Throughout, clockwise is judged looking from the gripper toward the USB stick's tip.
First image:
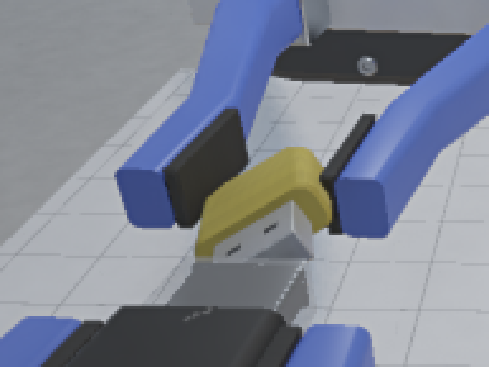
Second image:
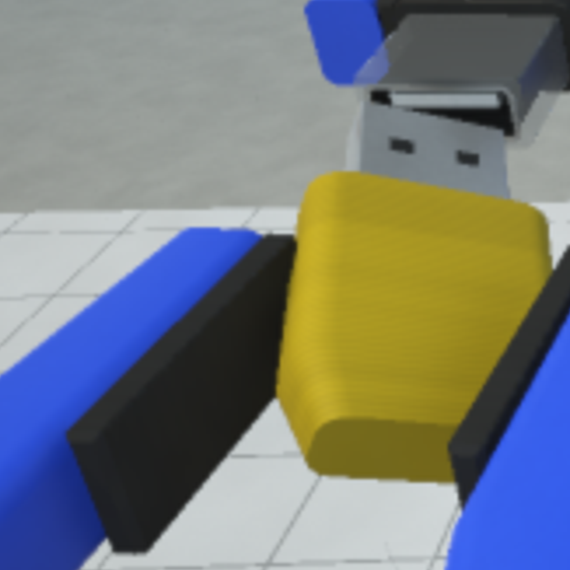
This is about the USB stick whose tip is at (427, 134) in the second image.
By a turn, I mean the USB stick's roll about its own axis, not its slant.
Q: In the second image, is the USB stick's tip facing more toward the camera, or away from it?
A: Away
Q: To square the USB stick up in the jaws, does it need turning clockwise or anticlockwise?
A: Anticlockwise
